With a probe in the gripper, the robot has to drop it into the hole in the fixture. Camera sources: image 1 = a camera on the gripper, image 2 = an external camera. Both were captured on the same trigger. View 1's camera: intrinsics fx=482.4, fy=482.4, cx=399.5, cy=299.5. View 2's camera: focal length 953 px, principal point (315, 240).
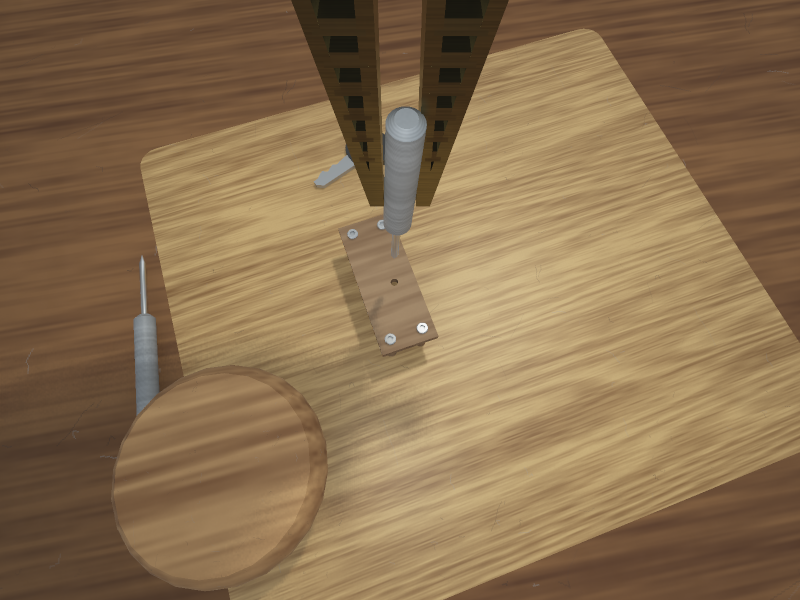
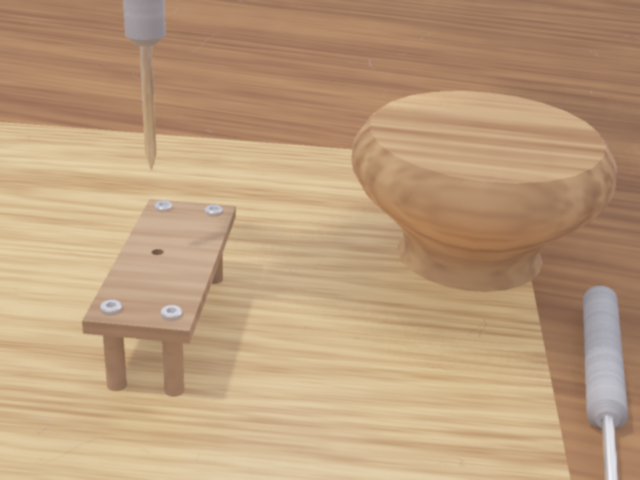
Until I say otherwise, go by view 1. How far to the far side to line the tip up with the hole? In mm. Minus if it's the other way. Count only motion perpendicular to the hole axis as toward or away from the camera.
-1
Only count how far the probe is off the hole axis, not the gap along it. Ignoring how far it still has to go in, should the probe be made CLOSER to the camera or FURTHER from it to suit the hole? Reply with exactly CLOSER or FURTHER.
CLOSER
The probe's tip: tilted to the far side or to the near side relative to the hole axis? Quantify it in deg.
far side, 4 degrees
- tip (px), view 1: (394, 258)
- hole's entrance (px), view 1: (394, 282)
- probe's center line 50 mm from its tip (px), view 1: (399, 200)
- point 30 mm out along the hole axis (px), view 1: (393, 254)
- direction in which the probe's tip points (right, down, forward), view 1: [-0.04, 0.27, 0.96]
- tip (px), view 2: (151, 170)
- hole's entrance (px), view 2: (157, 252)
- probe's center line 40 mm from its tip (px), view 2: (144, 10)
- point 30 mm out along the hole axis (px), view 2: (153, 148)
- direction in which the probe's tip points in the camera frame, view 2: [-0.03, 0.91, 0.42]
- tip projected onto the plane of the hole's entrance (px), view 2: (155, 253)
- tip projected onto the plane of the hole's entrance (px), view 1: (394, 280)
